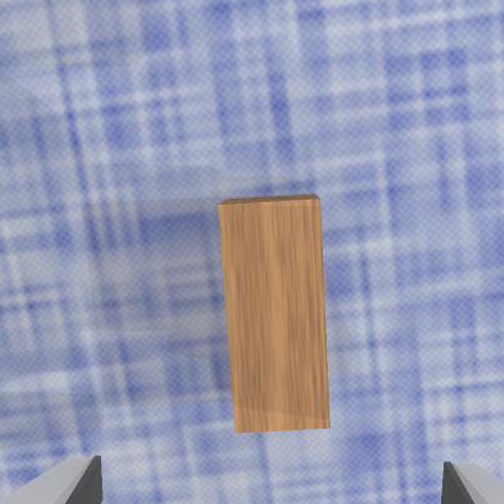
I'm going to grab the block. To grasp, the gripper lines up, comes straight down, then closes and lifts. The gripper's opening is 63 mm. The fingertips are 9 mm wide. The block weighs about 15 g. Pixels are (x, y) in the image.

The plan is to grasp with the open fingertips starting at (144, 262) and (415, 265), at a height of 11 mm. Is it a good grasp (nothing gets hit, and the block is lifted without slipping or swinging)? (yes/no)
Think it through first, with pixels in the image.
Way in: clear.
The fingers overlap it by 10 mm from their tips.
Width at the pads: 21 mm
Once gripped, the pads press on it head-on.
Weight: about 15 g
Center of mass: (276, 309), 11 mm horizontally from the middle of where it's gripped
The pads can hold that.
Answer: yes
